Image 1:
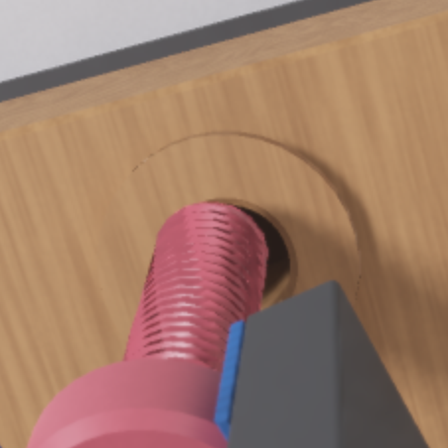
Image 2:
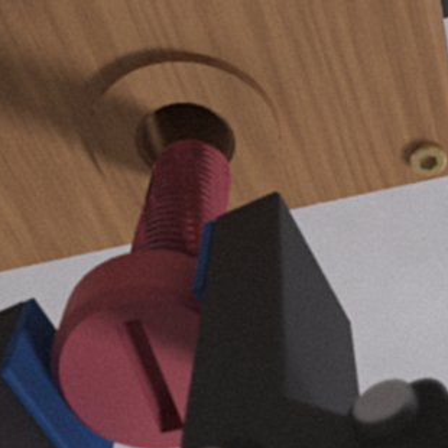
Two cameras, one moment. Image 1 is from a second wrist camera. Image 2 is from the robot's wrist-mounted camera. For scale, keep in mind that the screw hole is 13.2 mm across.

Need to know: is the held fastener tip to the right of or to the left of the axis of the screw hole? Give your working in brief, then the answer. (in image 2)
Tip at (192, 174), screw hole at (185, 142)
Gap along the axis ≈ 4.2 mm
Pushed straight in, it lands at (194, 156)
Its miss has a component of 10.0 px to the right
Scale that way ≈ 6.71 px/mm
Offset = 10.0 / 6.71 = 1.5 mm
So: right
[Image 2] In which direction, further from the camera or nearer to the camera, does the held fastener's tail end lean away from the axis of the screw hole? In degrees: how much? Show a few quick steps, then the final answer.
If it were straight, the held fastener would be seen about 39° from end-on
It's seen about 26° from end-on
Its tail end leans 39 - 26 = 13° nearer to the camera, so its tip points further from the camera
So: 13° nearer
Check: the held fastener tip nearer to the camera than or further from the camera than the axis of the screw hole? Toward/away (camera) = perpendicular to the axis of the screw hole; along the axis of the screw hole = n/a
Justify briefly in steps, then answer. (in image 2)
Image 2: tip at (192, 174), screw hole at (185, 142)
Image 1: tip at (212, 251), screw hole at (228, 267)
Let g be the gap along the axis, d the offset away from image 2's camera, and s the offset to the right in image 2
s ≈ 1.5 mm
In image 2 it looks 4.5 mm out along the axis: 0.61 g + 0.79 d - 0.01 s = 4.5
In image 1 it looks -0.7 mm out along the axis: 0.25 g - 0.92 d + 0.31 s = -0.7
Solving: g = 4.3 mm, d = 2.4 mm
So: further
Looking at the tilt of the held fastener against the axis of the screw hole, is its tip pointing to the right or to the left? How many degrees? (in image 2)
3° right
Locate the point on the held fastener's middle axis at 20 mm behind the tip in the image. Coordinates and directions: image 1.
(193, 343)
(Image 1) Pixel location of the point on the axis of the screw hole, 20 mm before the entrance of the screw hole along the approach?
(205, 313)
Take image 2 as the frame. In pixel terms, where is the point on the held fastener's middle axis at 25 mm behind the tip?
(175, 257)
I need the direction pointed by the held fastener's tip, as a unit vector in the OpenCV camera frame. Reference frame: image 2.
[0.00, -0.56, 0.83]
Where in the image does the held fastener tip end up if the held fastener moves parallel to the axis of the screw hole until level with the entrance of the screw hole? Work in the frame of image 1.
(216, 243)
